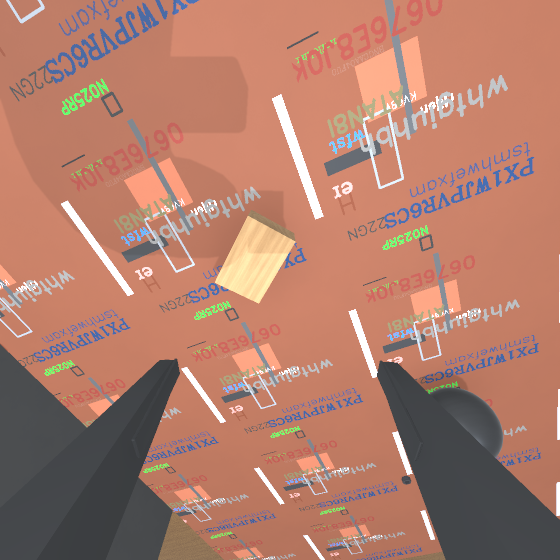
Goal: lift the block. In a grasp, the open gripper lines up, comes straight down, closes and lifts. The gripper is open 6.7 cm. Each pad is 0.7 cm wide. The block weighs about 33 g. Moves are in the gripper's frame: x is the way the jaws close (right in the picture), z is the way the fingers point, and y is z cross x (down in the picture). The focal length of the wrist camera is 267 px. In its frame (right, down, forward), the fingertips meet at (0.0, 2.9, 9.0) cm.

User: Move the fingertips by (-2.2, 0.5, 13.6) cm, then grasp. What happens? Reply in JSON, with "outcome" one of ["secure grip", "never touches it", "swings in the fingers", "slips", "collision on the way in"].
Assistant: {"outcome": "secure grip"}
